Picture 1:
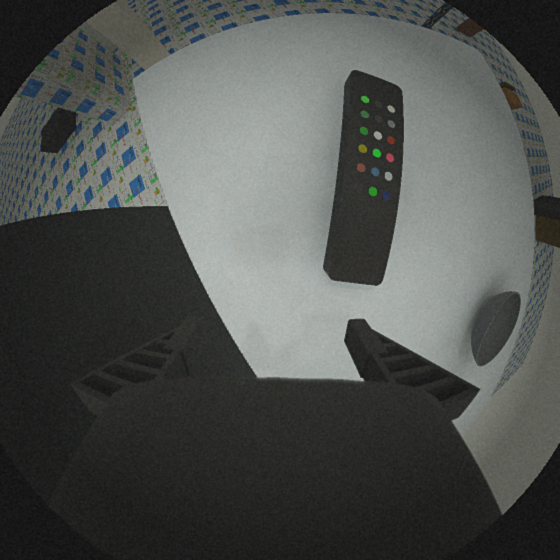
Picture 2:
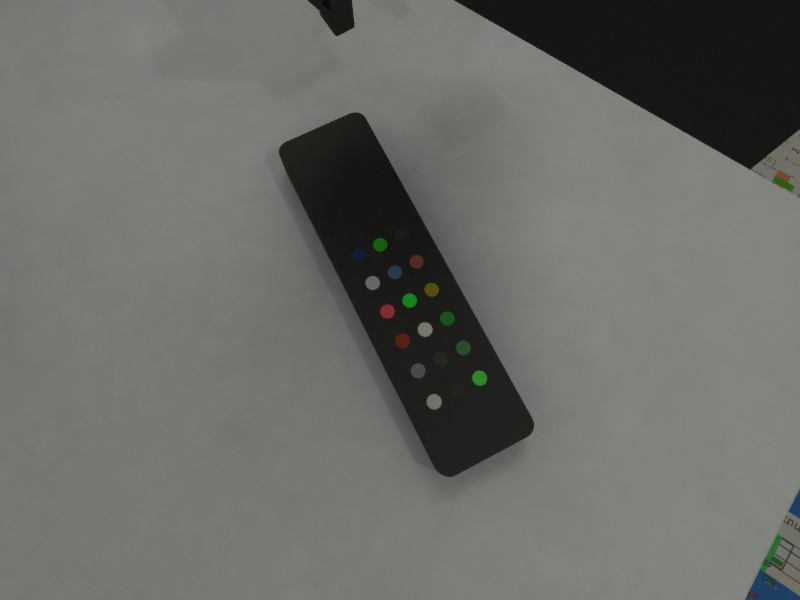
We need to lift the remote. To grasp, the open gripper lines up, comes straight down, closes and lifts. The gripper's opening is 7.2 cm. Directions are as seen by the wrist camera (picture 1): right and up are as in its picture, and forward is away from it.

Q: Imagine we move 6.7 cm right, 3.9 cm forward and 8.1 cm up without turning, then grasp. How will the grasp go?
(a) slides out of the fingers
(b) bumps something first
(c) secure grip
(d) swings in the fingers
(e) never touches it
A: c

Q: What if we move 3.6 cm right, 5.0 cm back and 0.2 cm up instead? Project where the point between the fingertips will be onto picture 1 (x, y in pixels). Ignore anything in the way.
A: [399, 362]

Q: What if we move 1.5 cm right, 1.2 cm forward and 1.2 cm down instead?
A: [303, 346]
